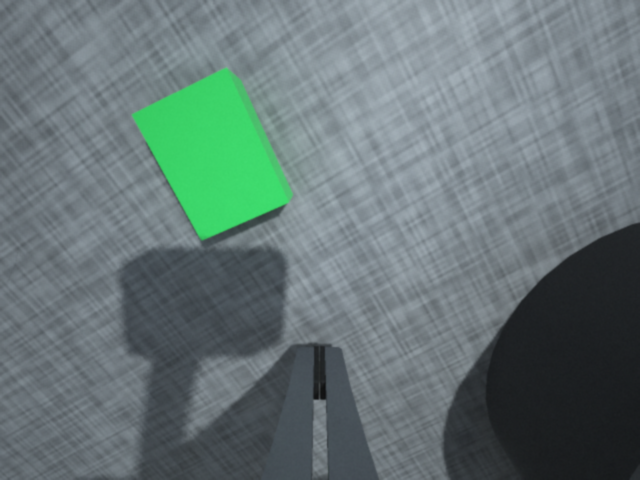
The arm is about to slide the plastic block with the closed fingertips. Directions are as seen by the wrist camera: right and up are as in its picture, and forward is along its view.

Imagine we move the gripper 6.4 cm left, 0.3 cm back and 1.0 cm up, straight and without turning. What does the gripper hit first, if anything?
Nothing

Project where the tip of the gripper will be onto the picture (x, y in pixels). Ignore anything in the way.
(110, 325)

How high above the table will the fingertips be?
0.7 cm

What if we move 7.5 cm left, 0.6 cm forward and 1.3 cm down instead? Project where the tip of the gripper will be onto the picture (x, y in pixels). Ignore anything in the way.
(93, 388)

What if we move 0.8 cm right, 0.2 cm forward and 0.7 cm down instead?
(343, 374)

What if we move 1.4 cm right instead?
(364, 353)

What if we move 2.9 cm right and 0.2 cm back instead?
(414, 356)

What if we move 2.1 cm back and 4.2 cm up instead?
(319, 213)
